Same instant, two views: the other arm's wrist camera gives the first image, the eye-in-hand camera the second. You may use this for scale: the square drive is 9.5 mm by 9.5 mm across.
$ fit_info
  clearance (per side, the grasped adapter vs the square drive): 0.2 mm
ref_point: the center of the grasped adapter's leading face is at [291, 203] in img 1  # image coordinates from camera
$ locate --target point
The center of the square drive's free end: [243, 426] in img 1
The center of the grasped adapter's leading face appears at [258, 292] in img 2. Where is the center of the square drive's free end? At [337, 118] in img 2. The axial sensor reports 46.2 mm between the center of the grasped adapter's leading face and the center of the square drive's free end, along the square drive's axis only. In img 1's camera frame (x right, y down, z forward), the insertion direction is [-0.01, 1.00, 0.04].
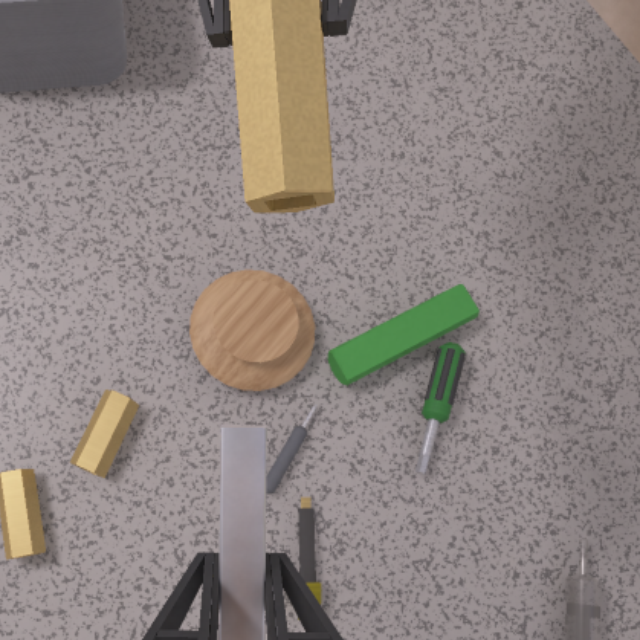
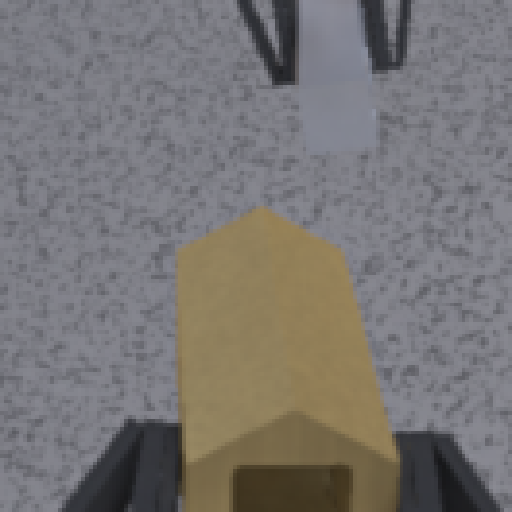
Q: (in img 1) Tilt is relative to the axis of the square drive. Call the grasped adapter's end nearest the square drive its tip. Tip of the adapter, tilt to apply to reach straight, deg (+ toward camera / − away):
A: 1.7°
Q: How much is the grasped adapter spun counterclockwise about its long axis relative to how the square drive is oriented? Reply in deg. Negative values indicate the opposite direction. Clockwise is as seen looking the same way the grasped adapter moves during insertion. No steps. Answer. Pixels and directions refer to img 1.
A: -11.4
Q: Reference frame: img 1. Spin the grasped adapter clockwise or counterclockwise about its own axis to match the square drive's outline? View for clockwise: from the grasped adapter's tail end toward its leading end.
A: Counterclockwise
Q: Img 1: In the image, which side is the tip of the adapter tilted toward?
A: Right
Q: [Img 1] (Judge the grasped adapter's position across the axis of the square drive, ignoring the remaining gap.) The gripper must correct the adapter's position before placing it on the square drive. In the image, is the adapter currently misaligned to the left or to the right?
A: To the right
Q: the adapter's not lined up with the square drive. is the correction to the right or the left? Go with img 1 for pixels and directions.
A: to the left
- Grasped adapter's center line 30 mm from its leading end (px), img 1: [280, 53]
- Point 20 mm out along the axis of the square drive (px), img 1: [244, 330]
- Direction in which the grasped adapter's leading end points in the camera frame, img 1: [0.08, 0.99, 0.07]
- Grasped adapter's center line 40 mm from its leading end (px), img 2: [288, 498]
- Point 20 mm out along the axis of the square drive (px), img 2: [341, 181]
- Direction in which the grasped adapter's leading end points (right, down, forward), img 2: [-0.05, -0.33, 0.94]
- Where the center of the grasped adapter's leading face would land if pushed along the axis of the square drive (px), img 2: [266, 126]
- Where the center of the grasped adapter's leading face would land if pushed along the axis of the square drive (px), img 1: [288, 426]
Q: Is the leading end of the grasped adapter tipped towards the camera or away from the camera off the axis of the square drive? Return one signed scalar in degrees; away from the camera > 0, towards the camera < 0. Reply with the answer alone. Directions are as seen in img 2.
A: 2.2
